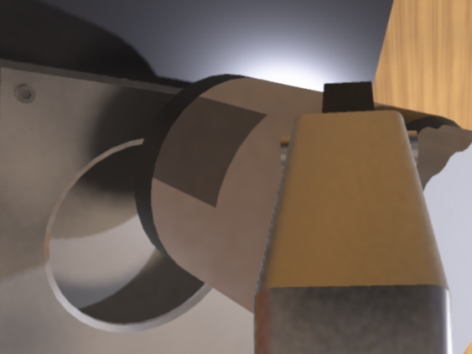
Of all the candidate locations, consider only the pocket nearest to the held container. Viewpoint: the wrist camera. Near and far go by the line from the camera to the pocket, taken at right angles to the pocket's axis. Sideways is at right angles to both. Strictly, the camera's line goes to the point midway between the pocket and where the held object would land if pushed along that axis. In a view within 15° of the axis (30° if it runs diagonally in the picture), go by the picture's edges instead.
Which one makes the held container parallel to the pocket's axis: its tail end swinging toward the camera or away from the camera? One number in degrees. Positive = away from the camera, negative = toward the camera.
-1.1

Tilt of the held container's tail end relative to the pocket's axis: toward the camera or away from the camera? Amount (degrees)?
1.1° away

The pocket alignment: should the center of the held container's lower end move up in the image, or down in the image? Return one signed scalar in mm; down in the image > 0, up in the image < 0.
30.2

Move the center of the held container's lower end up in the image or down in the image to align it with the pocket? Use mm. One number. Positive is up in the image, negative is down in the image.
-30.2

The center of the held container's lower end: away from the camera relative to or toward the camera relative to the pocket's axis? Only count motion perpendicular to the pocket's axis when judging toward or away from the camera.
away

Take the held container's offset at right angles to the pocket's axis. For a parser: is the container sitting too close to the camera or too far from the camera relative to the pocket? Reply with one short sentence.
It is too far from the camera.

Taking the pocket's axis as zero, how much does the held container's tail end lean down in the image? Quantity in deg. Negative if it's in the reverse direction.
-3.1

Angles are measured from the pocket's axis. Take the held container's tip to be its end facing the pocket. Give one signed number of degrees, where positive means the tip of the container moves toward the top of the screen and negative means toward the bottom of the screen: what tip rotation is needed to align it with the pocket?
3.1
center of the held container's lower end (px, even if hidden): (222, 176)
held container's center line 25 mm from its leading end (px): (272, 196)
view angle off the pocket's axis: 35.3°
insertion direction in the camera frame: [-0.67, -0.38, 0.64]
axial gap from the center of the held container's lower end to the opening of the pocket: 10.6 mm
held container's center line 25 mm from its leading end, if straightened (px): (269, 199)
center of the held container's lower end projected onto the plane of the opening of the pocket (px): (205, 167)
